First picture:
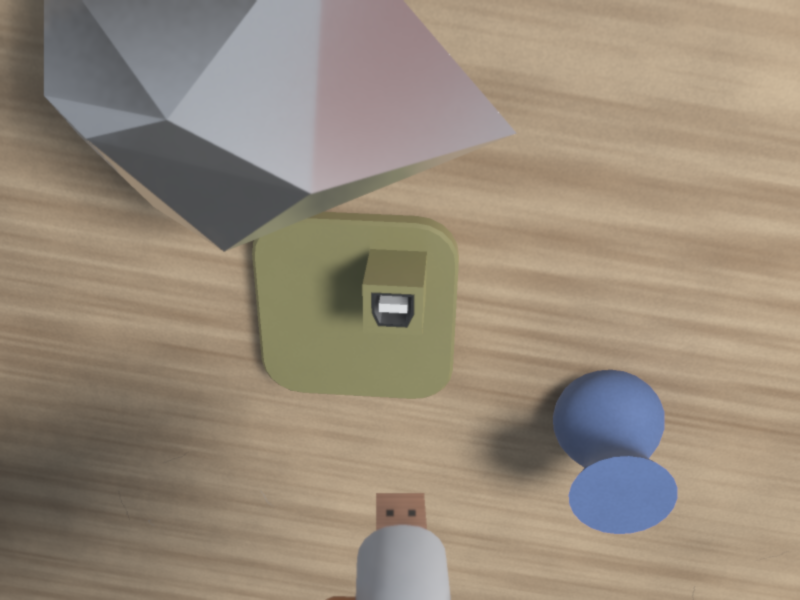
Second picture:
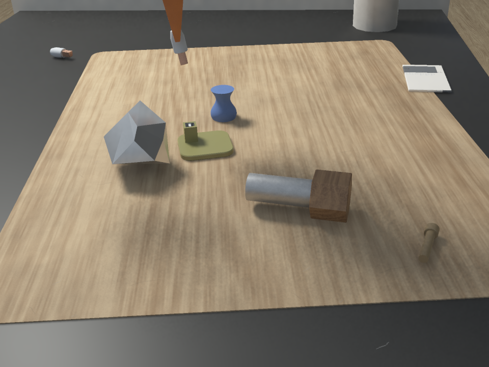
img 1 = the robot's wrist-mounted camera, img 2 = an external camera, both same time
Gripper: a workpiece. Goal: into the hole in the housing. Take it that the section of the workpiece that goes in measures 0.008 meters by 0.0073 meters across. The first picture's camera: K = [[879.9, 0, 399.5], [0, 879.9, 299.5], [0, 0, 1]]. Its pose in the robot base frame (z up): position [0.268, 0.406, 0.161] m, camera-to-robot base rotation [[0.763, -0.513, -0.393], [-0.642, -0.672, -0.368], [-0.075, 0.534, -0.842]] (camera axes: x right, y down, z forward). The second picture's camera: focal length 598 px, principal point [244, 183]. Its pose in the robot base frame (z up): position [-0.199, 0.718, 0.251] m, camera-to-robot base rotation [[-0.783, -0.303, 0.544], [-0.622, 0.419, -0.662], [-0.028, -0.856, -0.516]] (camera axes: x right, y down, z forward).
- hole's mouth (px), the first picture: [392, 310]
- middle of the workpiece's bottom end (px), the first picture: [399, 510]
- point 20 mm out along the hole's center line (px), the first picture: [384, 362]
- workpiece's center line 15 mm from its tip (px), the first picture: [401, 570]
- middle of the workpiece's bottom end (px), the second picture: [184, 63]
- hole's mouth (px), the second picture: [189, 124]
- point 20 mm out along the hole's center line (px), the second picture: [188, 106]
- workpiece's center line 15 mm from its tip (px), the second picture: [180, 48]
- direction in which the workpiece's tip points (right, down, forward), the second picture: [0.20, 0.87, 0.45]
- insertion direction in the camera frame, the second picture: [0.03, 0.86, 0.52]
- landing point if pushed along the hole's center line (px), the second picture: [189, 122]
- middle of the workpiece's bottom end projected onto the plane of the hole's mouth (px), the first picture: [420, 311]

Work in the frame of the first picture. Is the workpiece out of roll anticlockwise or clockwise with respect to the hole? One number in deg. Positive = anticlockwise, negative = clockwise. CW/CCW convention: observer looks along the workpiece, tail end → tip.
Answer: 0

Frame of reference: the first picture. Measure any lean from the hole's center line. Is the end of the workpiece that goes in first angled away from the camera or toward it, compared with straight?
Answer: away

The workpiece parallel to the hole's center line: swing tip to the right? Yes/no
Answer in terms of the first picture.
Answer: yes

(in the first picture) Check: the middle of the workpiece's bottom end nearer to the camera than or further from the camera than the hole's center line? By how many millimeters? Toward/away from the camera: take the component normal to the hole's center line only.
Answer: 1 mm nearer

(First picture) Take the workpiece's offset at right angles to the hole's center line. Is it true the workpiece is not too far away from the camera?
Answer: Yes

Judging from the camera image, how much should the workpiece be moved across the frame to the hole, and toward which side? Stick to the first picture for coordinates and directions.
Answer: 6 mm toward the left
